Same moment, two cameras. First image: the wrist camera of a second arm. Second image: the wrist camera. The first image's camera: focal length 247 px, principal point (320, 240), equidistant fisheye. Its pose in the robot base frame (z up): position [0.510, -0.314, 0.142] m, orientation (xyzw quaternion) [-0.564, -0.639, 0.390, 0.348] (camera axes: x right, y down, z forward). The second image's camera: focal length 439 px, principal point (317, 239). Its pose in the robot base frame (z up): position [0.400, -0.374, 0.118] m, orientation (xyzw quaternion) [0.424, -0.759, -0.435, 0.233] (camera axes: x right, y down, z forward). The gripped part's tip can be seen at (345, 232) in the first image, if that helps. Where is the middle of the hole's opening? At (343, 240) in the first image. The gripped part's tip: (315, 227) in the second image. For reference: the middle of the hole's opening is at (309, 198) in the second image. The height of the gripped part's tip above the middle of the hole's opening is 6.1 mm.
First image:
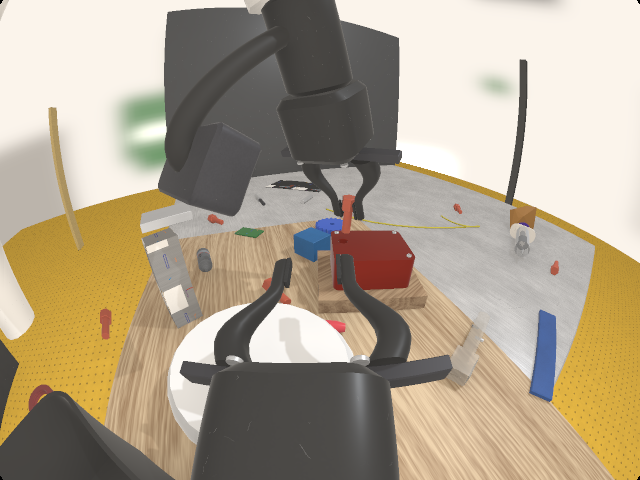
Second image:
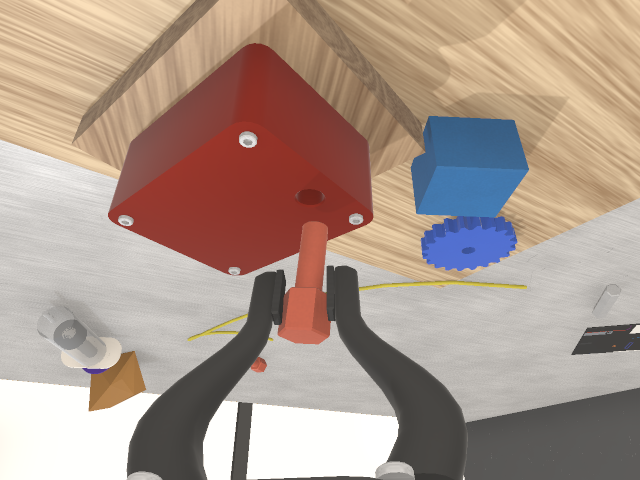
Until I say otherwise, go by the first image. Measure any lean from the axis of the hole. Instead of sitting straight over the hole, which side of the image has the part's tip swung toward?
Left
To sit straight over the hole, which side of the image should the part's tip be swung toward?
Right
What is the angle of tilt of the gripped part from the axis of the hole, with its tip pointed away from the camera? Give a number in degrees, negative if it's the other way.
2
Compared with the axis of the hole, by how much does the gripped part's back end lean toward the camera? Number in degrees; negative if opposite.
2
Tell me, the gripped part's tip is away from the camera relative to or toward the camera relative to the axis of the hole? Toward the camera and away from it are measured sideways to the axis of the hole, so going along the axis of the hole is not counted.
away
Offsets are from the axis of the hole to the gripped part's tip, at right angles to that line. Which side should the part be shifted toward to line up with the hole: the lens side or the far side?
the lens side
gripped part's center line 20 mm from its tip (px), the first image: (348, 211)
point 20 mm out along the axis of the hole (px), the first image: (344, 220)
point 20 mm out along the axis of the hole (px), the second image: (308, 259)
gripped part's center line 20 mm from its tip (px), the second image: (308, 289)
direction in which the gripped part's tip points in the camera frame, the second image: [0.09, -0.86, 0.50]
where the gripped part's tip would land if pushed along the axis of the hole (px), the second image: (315, 210)
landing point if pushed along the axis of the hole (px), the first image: (345, 238)
